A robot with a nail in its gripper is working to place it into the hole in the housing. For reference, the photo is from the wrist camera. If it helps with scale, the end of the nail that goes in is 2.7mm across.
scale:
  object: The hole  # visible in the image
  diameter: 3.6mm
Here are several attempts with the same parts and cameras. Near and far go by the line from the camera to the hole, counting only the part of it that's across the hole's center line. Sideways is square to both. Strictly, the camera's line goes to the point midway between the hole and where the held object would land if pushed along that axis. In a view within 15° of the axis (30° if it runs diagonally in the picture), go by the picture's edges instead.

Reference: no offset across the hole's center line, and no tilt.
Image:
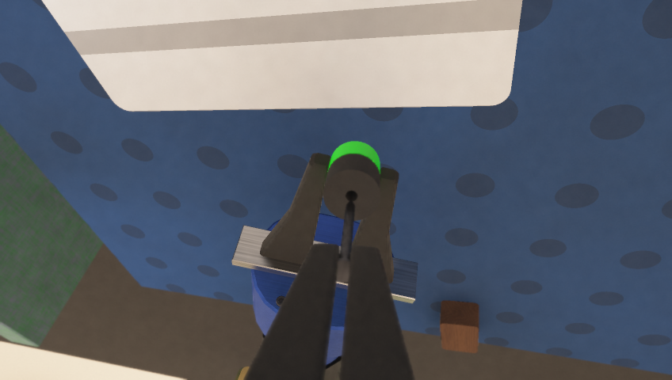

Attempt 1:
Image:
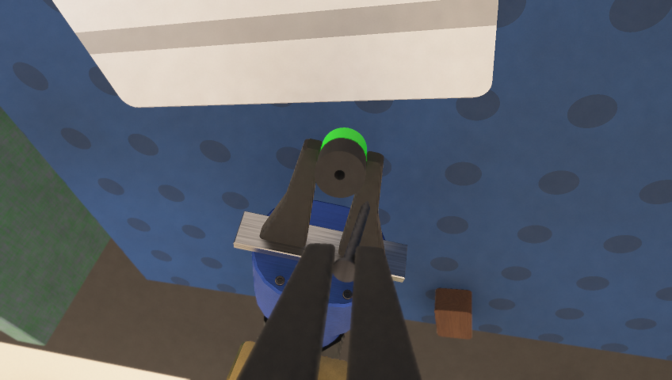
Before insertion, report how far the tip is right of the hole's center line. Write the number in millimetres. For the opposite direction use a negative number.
9
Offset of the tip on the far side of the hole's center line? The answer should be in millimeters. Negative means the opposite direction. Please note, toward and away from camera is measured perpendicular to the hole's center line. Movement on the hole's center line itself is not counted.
-1
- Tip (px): (367, 201)
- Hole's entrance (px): (339, 175)
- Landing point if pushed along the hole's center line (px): (368, 174)
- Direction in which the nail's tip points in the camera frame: [0.21, -0.43, 0.88]

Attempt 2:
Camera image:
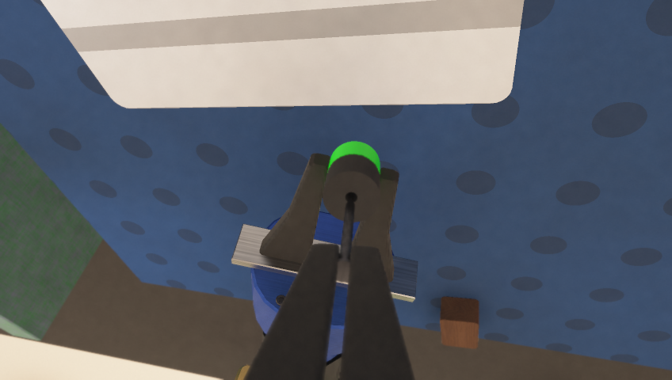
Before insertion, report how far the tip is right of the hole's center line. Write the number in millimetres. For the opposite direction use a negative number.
0
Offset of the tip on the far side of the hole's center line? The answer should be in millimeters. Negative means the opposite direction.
0
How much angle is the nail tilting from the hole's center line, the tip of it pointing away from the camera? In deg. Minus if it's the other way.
0
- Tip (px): (351, 198)
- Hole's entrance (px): (351, 197)
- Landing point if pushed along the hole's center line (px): (351, 196)
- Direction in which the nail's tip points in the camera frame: [0.08, -0.45, 0.89]

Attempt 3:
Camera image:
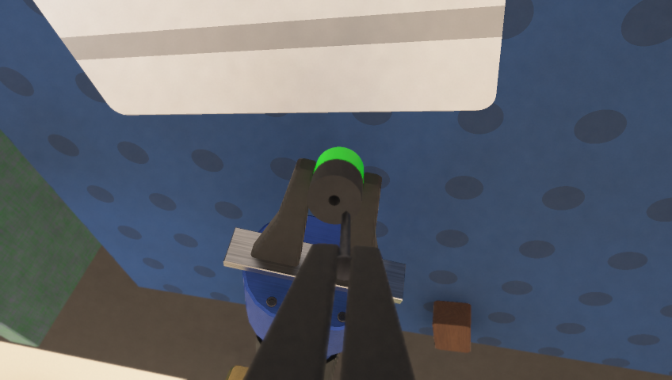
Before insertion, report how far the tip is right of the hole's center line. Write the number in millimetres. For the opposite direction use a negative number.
4
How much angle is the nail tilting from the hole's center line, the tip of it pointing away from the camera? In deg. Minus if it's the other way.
8
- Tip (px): (346, 211)
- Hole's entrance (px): (334, 200)
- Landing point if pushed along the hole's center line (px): (347, 201)
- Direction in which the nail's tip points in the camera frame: [0.04, -0.32, 0.95]

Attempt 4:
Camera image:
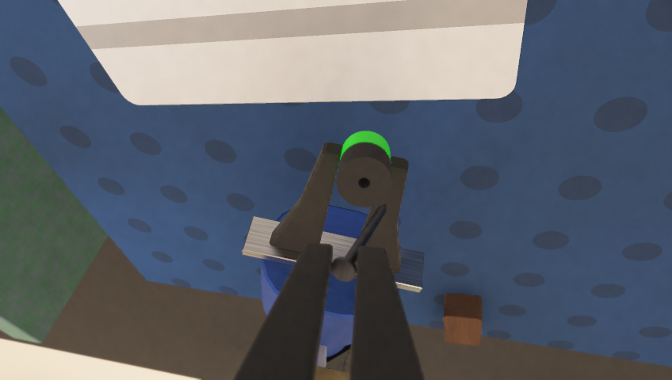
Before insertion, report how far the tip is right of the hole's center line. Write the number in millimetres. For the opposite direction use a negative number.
6
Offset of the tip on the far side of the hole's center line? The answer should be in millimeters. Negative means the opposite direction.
2
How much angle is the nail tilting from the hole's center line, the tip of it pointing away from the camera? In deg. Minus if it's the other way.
1
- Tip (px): (385, 204)
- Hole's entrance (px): (364, 182)
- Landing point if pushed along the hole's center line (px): (384, 189)
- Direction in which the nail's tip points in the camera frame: [0.37, -0.40, 0.84]

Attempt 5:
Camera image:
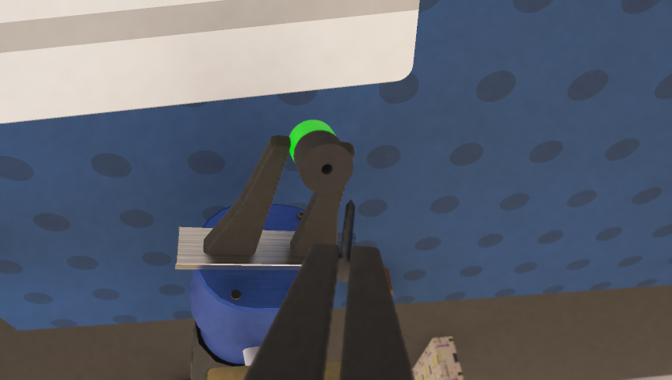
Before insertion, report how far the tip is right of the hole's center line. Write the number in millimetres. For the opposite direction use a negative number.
1
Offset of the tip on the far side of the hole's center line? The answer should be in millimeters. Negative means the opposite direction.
5
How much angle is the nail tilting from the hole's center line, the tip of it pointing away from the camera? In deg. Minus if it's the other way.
10
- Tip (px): (351, 200)
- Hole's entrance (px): (327, 169)
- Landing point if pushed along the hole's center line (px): (338, 179)
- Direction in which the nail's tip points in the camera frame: [0.08, -0.44, 0.89]

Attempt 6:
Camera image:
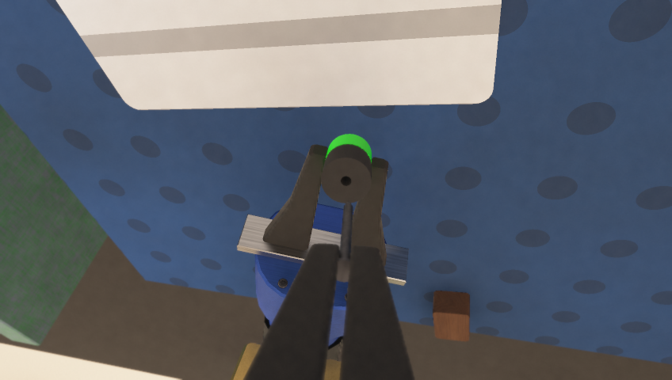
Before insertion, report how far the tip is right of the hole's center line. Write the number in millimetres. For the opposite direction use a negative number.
2
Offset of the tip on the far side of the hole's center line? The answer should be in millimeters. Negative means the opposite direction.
-4
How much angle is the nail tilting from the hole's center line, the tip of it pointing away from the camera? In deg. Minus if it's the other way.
1
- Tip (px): (348, 201)
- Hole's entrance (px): (346, 181)
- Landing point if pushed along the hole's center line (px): (351, 171)
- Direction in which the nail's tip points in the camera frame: [0.06, -0.43, 0.90]
